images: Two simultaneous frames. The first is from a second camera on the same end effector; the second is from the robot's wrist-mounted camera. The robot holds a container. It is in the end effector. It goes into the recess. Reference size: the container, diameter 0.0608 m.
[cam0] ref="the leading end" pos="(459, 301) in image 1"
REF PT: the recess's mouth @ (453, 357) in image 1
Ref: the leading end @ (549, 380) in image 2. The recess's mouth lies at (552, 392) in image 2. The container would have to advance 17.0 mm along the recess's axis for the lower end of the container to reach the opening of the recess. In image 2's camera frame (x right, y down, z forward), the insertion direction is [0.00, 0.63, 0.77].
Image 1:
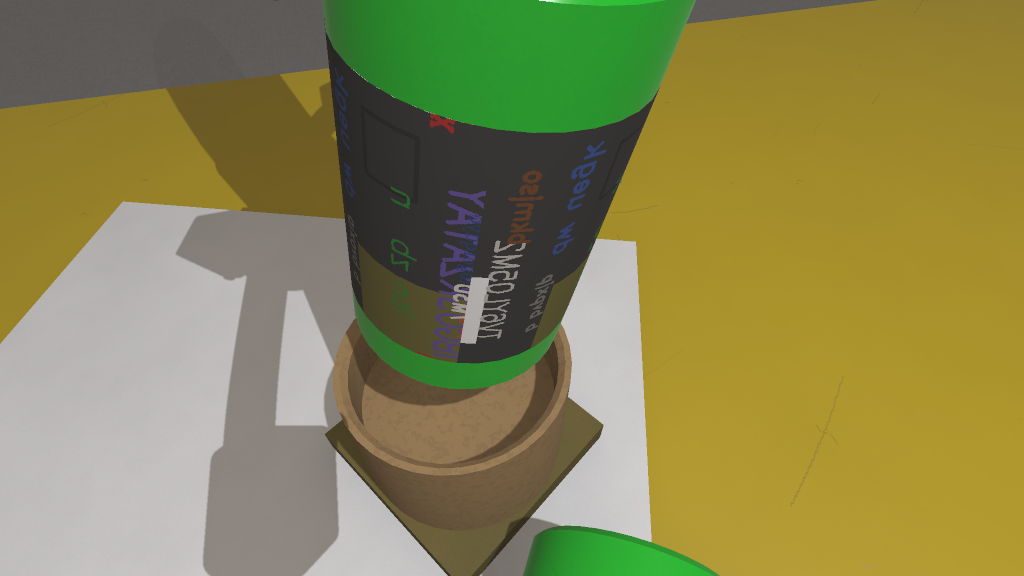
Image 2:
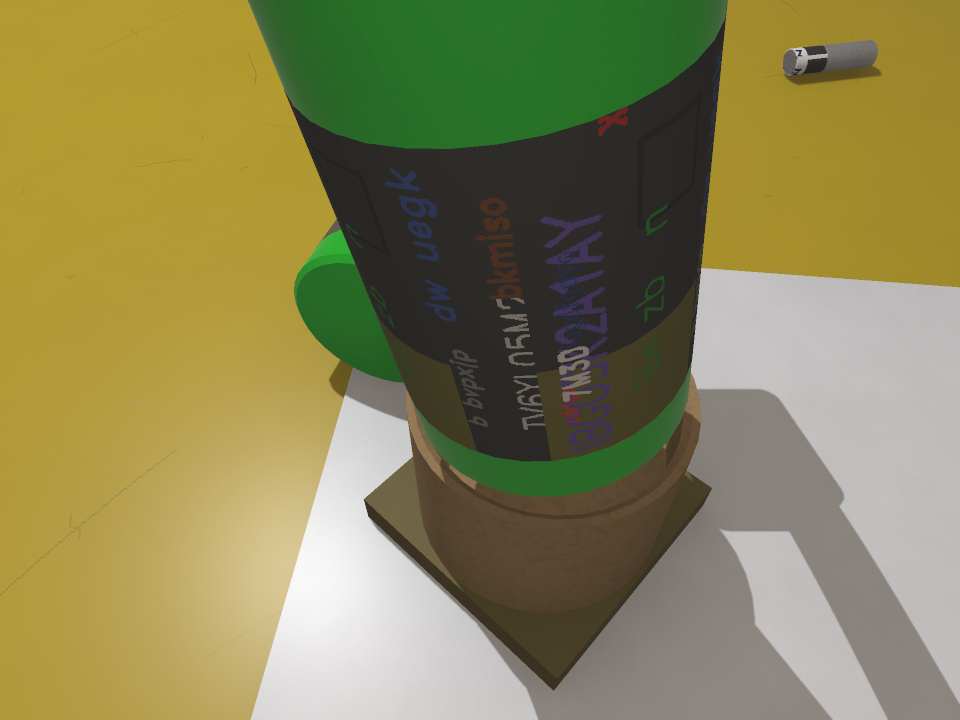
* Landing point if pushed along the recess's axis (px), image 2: (544, 423)
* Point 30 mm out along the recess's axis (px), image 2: (563, 311)

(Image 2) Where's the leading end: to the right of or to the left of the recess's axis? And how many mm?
Left, 1.0 mm

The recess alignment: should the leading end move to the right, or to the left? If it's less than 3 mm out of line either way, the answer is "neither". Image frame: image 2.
neither

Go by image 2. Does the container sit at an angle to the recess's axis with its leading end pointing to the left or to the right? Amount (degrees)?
Right, 9.6°

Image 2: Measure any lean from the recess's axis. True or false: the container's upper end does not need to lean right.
false
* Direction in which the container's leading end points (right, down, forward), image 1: [-0.17, 0.62, 0.77]
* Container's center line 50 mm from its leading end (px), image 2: (522, 204)

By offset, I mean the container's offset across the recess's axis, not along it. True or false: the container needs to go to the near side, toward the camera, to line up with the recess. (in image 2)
False

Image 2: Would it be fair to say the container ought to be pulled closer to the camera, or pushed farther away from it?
pushed
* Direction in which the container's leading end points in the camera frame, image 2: [0.17, 0.63, 0.76]
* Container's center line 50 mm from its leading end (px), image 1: (479, 169)
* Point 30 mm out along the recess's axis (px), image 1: (444, 298)
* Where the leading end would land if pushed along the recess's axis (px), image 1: (463, 333)
